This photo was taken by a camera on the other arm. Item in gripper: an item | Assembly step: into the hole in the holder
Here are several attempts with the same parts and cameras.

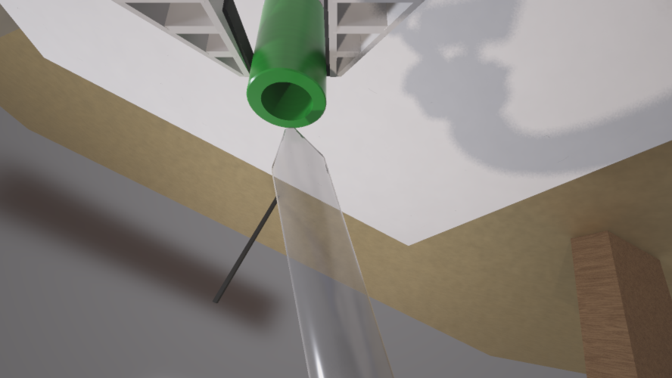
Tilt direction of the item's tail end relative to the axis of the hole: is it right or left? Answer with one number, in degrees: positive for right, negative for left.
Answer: 14
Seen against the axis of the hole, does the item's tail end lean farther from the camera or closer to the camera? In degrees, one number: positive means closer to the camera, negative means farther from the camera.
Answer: 6
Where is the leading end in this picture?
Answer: (290, 131)

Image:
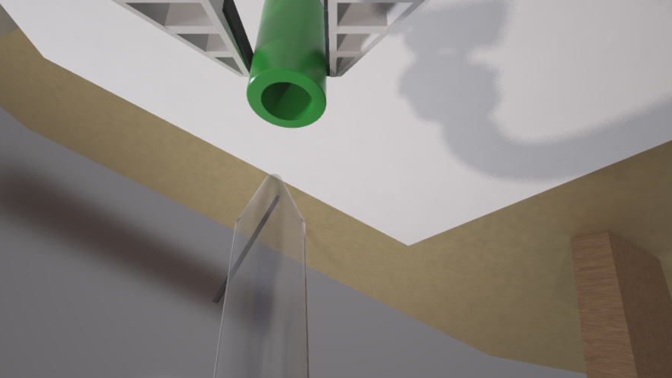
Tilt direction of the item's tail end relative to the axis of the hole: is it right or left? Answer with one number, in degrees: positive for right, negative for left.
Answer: 2
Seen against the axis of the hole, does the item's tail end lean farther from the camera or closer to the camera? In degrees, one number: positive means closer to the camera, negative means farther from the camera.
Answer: 9
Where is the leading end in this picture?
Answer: (273, 178)

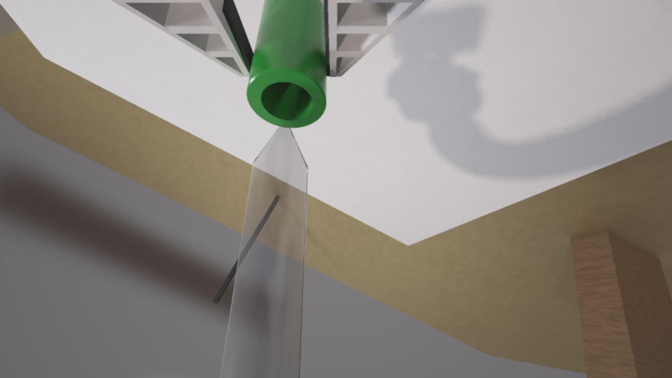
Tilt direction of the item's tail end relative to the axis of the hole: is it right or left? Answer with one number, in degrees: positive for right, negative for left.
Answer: 0
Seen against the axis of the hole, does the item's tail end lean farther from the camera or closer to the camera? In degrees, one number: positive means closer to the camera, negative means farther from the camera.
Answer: 0
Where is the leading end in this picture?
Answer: (284, 129)

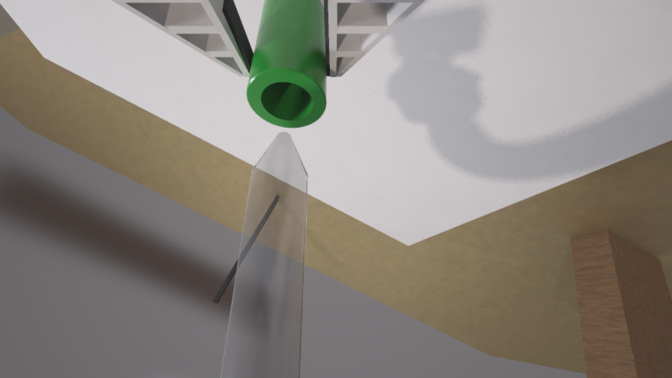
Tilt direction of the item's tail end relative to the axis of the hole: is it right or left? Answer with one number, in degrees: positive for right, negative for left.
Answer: 0
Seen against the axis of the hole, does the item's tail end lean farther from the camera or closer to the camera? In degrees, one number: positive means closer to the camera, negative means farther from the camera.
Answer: 0
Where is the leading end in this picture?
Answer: (284, 135)

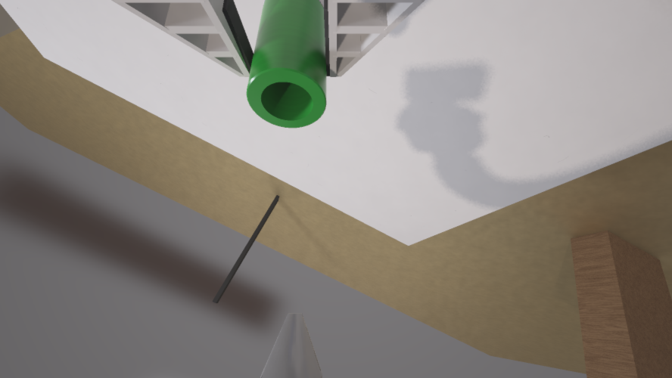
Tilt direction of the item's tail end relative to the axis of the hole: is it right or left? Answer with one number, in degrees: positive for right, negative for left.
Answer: 0
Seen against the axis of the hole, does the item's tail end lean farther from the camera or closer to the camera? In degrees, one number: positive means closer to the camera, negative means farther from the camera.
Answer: -2
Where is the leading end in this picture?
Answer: (294, 313)

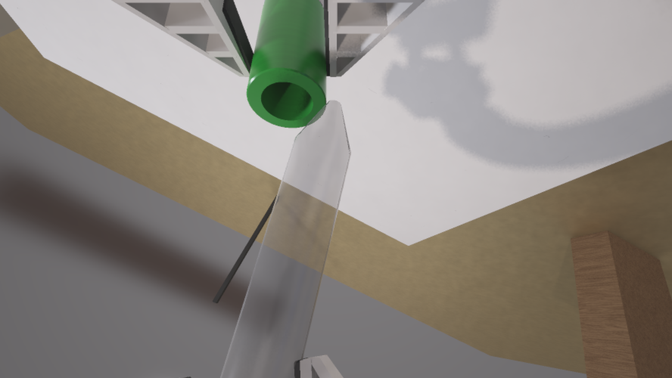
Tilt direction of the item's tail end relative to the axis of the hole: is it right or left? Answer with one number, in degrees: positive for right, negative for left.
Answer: -13
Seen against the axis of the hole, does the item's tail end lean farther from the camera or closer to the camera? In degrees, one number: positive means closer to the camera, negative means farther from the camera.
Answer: -11
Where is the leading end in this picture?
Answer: (334, 104)

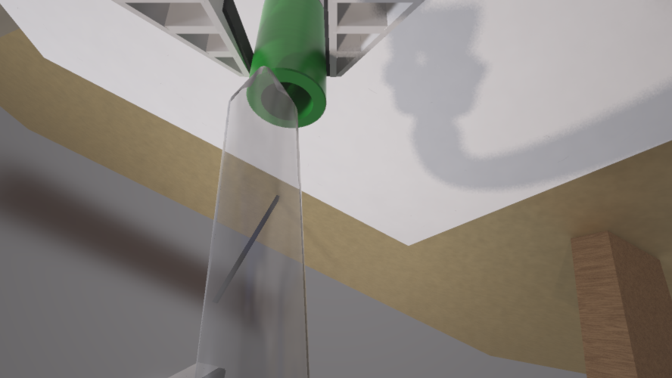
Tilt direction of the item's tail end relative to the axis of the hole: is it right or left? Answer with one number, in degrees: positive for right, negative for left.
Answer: 5
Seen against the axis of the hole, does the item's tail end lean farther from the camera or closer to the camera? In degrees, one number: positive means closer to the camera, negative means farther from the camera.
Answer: 2
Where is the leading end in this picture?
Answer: (265, 73)

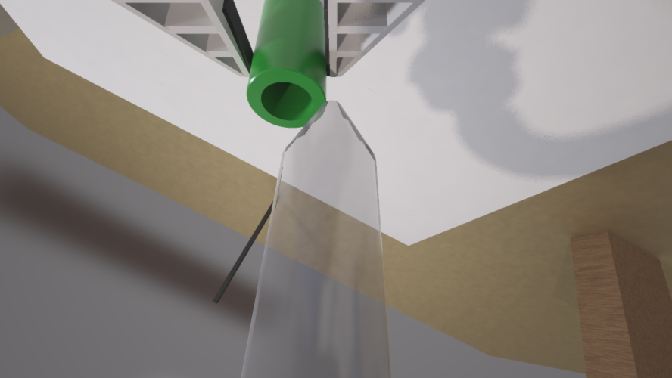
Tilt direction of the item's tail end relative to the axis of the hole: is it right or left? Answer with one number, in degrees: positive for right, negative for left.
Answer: -3
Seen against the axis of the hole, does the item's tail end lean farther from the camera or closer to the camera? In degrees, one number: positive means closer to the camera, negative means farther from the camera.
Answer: 5
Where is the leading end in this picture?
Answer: (332, 108)
